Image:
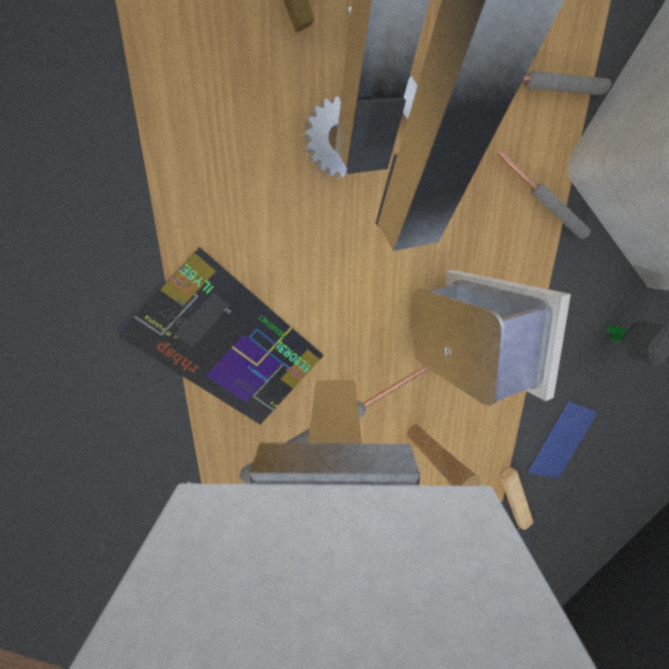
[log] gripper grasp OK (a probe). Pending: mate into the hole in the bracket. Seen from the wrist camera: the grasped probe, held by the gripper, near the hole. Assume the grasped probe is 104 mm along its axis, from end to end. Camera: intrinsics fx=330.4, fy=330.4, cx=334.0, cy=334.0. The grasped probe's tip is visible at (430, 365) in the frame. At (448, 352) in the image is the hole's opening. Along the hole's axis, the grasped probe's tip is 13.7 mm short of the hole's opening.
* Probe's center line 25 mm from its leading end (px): (389, 390)
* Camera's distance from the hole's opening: 18.4 cm
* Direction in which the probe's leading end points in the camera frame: [0.86, -0.47, 0.19]
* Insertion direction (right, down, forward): [0.92, -0.23, 0.31]
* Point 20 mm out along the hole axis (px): (416, 361)
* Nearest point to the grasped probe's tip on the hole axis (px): (426, 358)
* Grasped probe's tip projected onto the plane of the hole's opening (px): (452, 358)
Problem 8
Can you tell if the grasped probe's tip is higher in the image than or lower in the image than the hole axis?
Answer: Lower
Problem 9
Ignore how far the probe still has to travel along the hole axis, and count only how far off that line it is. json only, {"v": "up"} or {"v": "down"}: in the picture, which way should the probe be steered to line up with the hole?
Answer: {"v": "up"}
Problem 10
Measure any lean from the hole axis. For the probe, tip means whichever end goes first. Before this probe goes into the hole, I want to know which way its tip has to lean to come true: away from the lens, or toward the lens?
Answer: Away from the lens
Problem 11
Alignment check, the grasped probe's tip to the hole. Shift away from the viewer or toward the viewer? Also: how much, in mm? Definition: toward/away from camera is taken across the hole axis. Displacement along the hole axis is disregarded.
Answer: 1 mm away
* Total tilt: 15 deg
